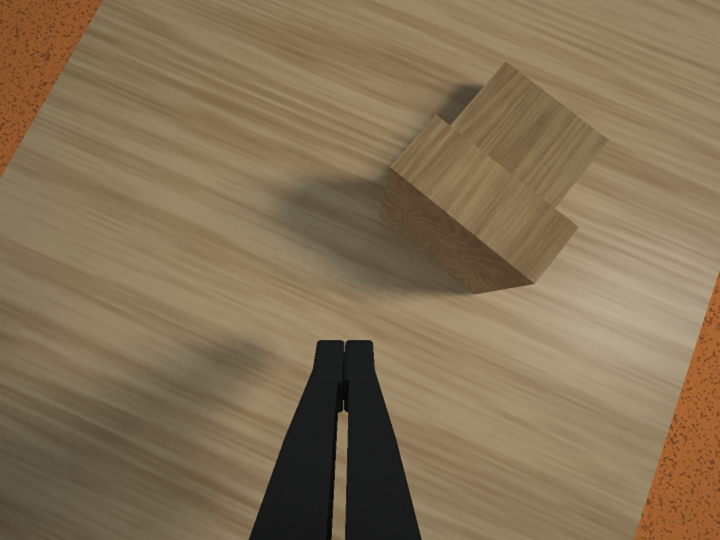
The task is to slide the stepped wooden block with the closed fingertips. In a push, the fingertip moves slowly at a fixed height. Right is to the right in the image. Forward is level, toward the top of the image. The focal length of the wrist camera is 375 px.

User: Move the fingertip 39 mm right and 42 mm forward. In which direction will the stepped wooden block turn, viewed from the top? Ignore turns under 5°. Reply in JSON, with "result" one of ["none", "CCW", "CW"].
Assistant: {"result": "none"}
